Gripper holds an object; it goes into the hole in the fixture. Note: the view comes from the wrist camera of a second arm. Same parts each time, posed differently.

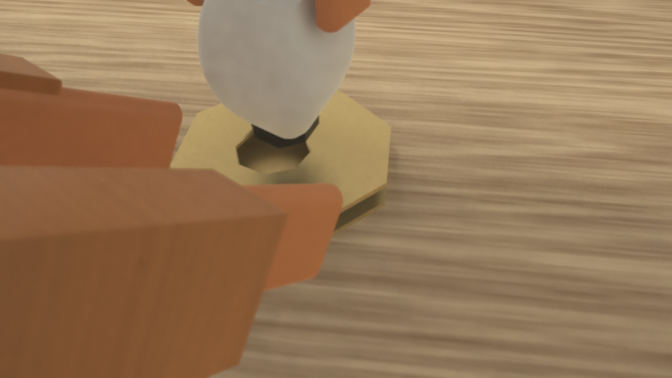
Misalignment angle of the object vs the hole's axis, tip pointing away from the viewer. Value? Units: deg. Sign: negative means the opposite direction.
14

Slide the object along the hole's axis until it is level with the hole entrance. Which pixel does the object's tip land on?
(286, 149)

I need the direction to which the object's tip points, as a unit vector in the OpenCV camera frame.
[-0.04, 0.53, 0.85]

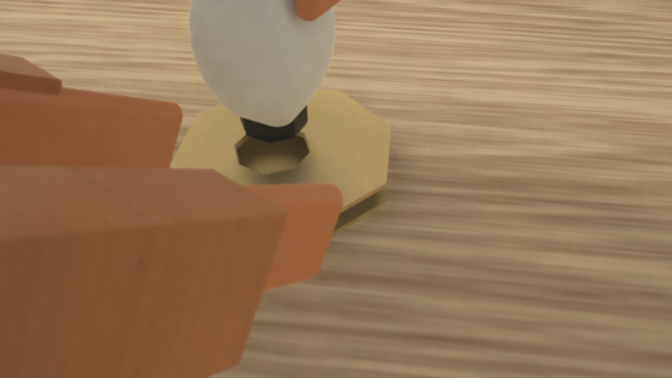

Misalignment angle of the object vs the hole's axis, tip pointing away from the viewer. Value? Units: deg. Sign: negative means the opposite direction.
0

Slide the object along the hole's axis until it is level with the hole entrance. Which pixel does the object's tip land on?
(276, 139)

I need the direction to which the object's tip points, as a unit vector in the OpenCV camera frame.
[0.01, 0.72, 0.69]

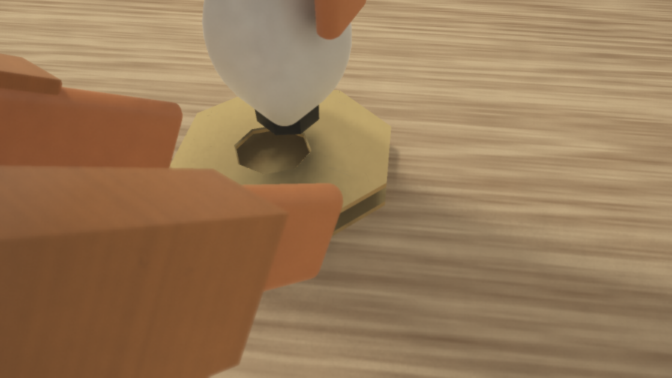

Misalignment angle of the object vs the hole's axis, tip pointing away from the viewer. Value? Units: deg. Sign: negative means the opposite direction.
11

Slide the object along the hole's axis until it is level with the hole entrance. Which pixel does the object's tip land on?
(290, 128)

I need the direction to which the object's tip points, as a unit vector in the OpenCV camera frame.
[0.02, 0.57, 0.82]

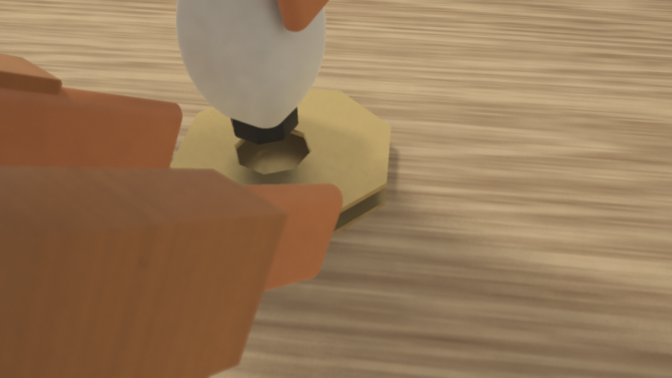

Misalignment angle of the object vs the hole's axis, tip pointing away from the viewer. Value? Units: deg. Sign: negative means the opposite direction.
0

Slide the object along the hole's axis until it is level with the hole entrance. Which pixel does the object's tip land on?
(266, 143)

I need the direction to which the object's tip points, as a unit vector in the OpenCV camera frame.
[0.01, 0.72, 0.69]

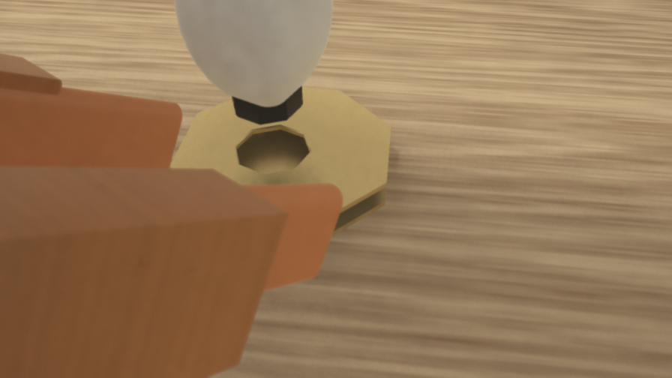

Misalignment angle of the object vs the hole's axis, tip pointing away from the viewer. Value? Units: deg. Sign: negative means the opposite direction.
0

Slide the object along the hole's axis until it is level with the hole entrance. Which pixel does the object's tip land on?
(272, 148)

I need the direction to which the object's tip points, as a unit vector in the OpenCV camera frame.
[0.01, 0.72, 0.69]

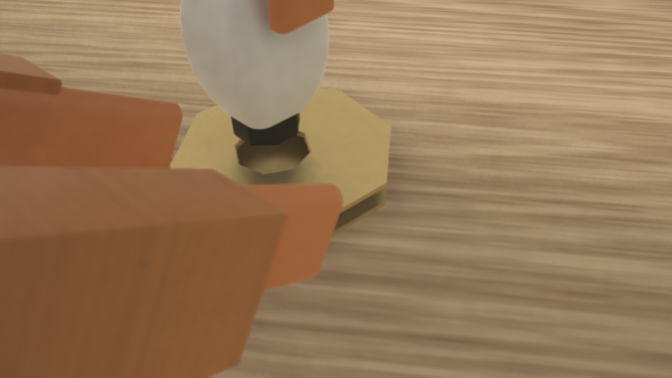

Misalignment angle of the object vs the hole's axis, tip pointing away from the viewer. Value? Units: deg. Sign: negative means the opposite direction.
-5

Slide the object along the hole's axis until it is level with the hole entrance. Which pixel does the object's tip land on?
(269, 144)

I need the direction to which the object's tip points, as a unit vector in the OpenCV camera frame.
[0.03, 0.78, 0.62]

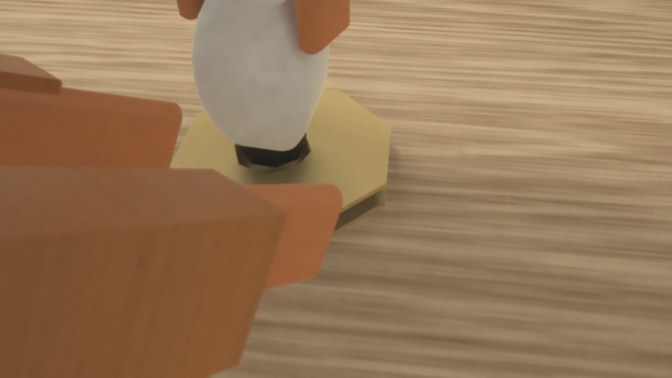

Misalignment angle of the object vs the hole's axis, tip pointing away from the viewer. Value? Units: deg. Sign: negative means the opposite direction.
0

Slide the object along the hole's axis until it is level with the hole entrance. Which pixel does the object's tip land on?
(273, 147)

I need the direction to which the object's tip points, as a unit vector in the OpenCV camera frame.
[0.01, 0.72, 0.69]

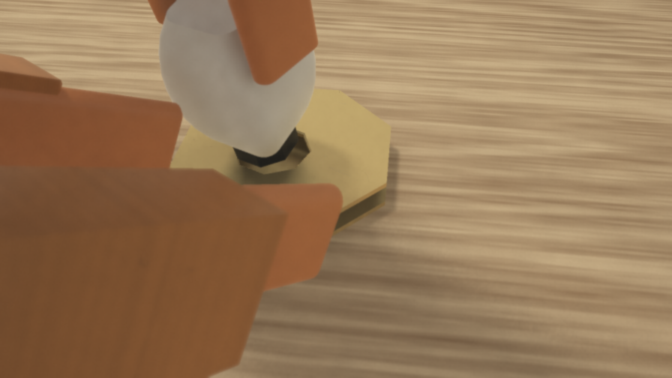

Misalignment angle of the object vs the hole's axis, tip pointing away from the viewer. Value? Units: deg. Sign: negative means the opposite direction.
11

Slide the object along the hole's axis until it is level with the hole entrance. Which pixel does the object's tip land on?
(267, 147)

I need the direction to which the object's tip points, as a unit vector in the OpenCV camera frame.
[0.11, 0.56, 0.82]
